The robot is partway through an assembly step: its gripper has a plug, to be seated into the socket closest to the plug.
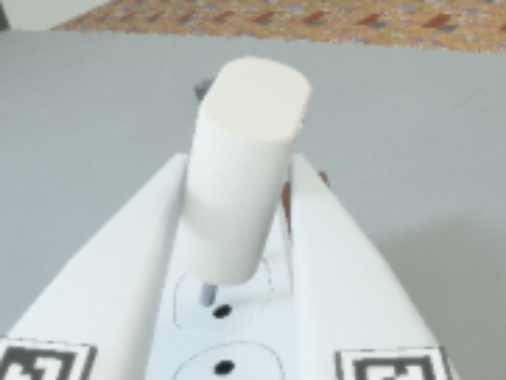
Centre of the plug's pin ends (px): [215, 279]
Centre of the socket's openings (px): [221, 290]
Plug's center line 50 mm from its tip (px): [247, 143]
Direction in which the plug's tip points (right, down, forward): [-0.22, 0.83, 0.52]
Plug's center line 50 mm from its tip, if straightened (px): [156, 130]
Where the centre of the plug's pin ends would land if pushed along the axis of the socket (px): [218, 287]
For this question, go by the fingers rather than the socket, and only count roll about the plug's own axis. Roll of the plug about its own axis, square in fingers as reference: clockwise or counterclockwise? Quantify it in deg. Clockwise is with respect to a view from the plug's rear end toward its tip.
Clockwise, 12°
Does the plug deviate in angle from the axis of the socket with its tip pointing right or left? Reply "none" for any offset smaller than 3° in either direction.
Left
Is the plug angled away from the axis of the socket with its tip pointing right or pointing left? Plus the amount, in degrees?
Left, 23°
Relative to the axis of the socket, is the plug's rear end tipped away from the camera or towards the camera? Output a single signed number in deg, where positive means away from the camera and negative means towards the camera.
-18
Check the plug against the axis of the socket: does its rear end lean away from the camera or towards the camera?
Towards
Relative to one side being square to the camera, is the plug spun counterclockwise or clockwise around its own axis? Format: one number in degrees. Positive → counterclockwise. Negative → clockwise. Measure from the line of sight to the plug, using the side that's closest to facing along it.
-6
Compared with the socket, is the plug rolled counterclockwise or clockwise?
Clockwise
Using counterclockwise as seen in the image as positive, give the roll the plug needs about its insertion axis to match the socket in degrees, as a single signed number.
17
